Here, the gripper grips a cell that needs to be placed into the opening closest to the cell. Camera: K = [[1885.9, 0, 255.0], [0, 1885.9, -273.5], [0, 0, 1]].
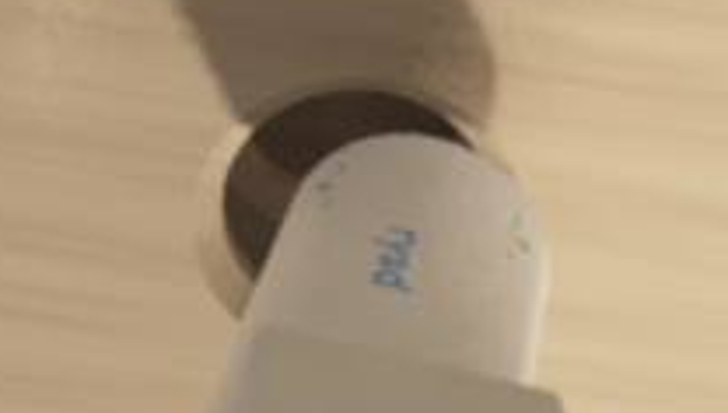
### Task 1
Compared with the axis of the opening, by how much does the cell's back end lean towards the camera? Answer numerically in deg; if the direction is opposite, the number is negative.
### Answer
3
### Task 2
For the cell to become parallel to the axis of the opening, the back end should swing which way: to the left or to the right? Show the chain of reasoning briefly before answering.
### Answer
Tip at (416,251)
10 mm back along its center line: (392,335)
If it were straight, that would be at (424,341)
The difference has a component of 32.2 px to the left
At about 15.68 px/mm, that's 32.2 / 15.68 = 2.1 mm
Its back end leans asin(2.1 / 10) = 12° that way, so its tip points to the right
So: Right
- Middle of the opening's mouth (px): (357,225)
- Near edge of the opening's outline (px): (348,103)
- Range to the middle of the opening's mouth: 13.9 cm
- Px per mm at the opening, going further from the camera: 12.2
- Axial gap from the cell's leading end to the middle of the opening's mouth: 4.5 mm
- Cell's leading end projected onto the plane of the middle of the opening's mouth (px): (413,215)
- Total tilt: 12 deg
